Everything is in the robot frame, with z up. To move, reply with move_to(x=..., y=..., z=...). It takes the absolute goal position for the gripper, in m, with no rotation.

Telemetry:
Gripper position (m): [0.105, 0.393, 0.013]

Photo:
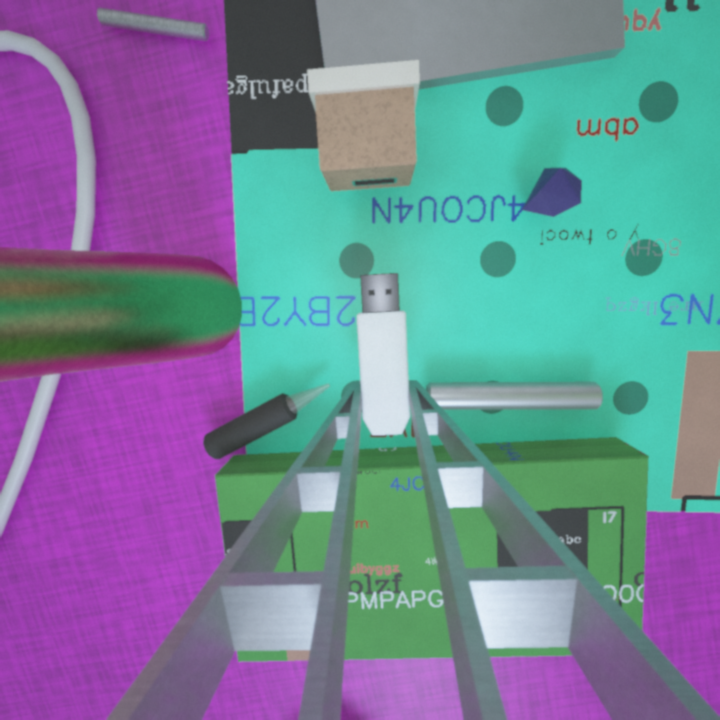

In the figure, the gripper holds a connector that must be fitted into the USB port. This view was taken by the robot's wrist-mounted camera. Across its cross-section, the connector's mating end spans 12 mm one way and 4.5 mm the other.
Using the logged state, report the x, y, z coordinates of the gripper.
[0.105, 0.393, 0.013]
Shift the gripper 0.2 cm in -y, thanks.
move_to(x=0.105, y=0.391, z=0.013)
